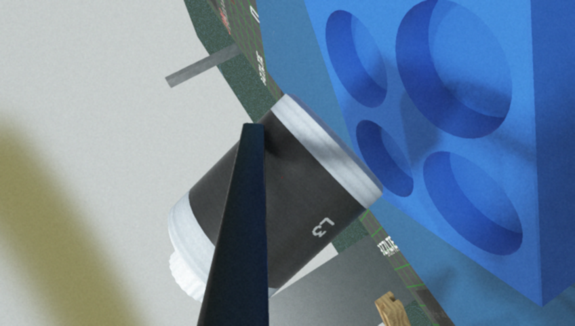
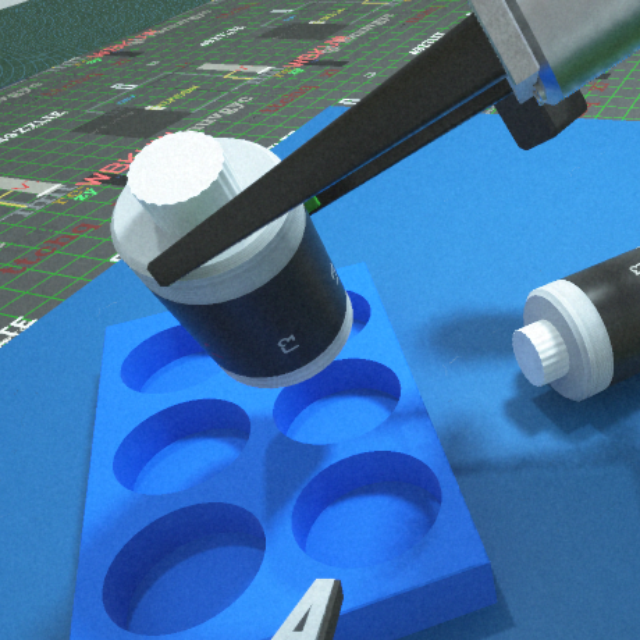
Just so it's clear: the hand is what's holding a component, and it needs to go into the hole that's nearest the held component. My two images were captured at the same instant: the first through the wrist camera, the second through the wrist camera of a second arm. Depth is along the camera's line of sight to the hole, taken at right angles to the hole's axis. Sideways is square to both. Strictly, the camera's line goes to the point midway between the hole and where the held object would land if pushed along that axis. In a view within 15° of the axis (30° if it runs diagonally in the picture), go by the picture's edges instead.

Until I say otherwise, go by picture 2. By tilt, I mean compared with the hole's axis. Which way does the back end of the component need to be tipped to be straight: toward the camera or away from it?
The back end needs to be tipped away from the camera.
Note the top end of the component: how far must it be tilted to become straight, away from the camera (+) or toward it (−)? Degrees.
20°
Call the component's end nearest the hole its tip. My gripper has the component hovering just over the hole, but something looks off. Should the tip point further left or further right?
Further left.
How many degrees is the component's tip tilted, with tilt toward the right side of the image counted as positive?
8°
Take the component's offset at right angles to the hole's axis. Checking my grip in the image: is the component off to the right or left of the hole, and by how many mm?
Left, 9.6 mm
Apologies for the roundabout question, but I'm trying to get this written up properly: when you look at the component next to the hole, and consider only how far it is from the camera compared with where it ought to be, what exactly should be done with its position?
Move it farther from the camera
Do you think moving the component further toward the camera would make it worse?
Yes
